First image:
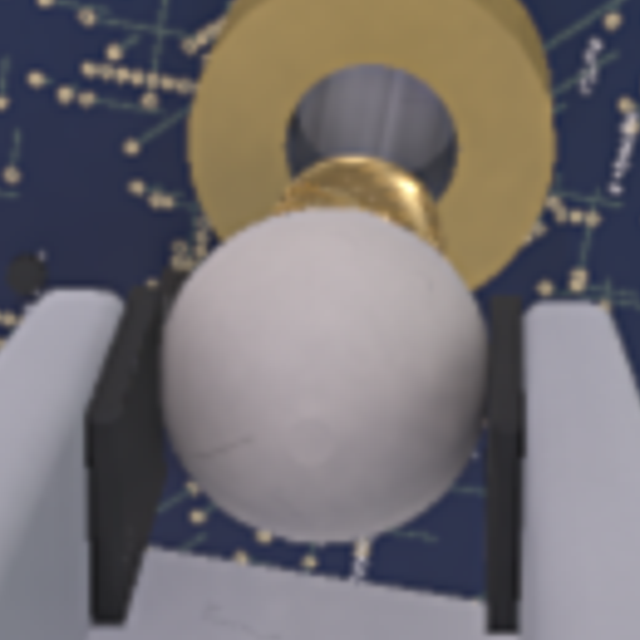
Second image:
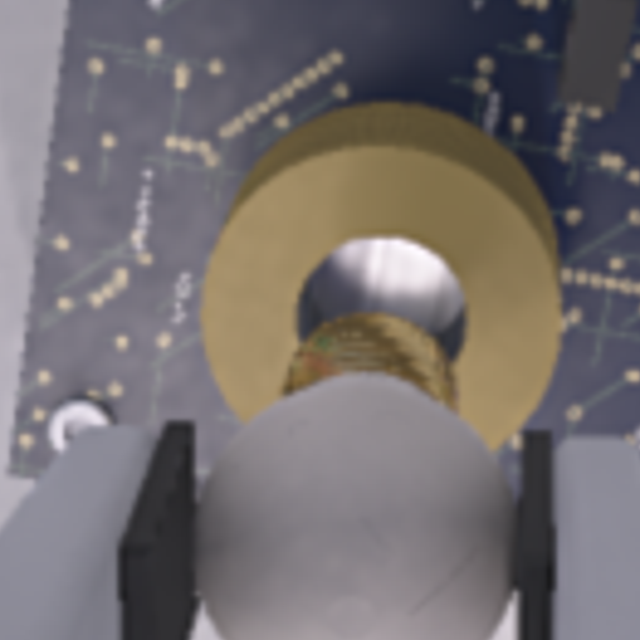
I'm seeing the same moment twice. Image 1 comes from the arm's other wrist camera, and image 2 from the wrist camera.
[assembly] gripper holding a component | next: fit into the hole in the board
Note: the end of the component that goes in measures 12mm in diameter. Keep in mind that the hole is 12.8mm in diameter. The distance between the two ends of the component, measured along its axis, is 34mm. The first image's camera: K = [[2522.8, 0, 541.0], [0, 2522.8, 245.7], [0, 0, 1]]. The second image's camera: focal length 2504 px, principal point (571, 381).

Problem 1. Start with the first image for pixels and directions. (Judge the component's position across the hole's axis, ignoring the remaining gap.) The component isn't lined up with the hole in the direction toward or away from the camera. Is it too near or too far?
Too far

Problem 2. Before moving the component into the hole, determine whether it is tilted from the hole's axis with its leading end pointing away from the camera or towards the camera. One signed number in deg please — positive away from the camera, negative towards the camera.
0.8

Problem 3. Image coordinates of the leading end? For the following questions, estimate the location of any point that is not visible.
(357, 237)

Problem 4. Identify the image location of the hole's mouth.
(371, 148)

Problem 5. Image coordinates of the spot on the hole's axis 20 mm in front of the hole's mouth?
(358, 243)

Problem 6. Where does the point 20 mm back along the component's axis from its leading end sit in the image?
(332, 346)

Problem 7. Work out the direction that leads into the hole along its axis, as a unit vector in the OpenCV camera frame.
[-0.02, -0.35, 0.94]

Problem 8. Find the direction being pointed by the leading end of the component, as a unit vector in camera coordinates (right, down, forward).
[0.01, -0.33, 0.94]

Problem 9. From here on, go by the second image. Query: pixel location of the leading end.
(370, 391)

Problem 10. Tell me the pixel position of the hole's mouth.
(381, 321)

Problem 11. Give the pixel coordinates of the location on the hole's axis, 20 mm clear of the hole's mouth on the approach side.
(365, 418)

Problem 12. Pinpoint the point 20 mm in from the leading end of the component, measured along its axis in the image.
(360, 513)

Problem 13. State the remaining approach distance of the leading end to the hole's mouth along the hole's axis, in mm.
16.8 mm

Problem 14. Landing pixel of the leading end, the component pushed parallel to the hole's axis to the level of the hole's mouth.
(383, 311)

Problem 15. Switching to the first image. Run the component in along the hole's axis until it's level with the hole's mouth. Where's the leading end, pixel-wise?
(369, 158)
